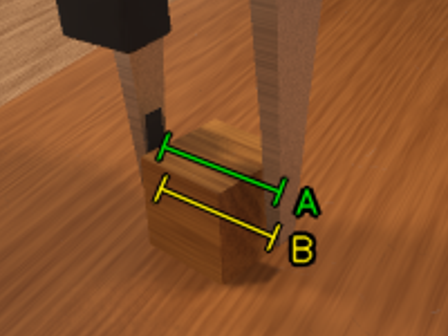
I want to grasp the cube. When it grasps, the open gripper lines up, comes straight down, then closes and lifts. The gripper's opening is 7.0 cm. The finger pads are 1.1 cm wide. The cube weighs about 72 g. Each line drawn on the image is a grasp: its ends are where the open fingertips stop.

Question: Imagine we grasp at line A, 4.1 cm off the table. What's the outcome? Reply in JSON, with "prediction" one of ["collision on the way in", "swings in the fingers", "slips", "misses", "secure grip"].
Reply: {"prediction": "secure grip"}
